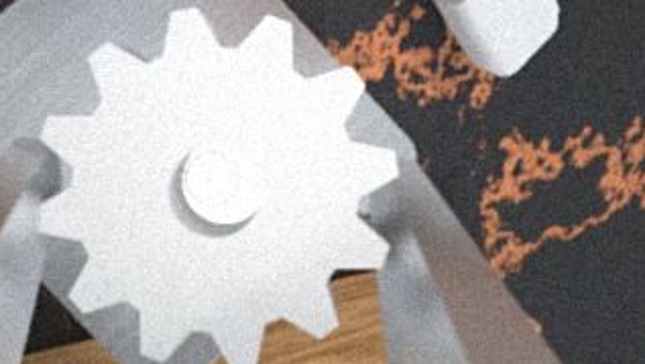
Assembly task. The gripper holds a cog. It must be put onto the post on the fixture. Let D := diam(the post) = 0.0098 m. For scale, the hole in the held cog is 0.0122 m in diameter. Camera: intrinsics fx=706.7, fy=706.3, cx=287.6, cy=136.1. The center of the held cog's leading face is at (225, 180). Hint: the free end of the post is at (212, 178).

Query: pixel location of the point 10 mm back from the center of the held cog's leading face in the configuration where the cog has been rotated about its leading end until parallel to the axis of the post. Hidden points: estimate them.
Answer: (225, 181)
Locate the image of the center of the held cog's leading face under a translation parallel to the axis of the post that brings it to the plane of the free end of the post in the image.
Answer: (224, 179)
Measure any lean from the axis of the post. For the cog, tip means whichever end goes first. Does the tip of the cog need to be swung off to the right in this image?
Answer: No.
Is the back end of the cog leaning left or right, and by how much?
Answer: Left, 7°
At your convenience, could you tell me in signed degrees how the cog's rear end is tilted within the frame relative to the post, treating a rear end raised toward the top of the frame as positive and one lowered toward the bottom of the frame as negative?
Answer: -6°
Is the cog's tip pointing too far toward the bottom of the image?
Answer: No
